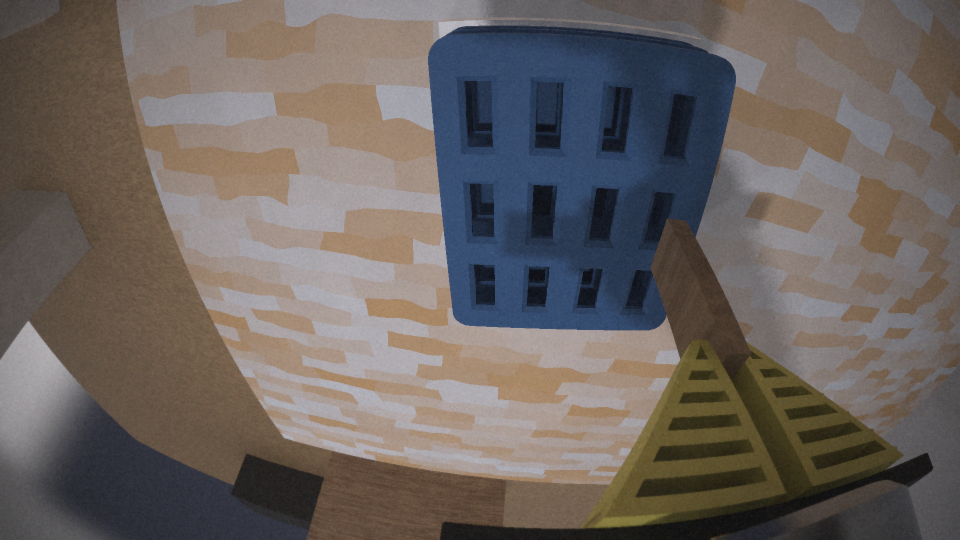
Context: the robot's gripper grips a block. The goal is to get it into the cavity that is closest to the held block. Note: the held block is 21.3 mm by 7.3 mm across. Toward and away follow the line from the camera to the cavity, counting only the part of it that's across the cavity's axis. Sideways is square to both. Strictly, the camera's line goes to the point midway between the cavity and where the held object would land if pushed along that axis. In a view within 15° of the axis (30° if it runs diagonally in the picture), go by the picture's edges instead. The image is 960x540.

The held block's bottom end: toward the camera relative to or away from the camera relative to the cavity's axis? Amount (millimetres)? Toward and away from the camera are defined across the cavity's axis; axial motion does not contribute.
away, 2.9 mm

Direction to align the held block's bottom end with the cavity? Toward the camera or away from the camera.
toward

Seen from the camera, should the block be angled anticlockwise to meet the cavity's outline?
Yes

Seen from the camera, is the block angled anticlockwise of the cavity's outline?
No

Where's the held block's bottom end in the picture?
[667, 244]

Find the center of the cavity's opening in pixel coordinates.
[661, 221]

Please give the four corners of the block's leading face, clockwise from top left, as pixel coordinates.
[666, 218], [685, 220], [668, 268], [650, 267]

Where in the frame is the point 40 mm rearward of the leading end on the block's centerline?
[703, 330]

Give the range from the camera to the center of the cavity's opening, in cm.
14.9 cm

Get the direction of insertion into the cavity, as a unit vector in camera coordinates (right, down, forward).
[0.09, -0.64, 0.76]

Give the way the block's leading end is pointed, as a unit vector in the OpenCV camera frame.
[0.09, -0.64, 0.76]

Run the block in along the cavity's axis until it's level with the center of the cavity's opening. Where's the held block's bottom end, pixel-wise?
[660, 228]

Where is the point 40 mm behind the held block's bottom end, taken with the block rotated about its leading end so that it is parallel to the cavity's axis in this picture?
[703, 330]
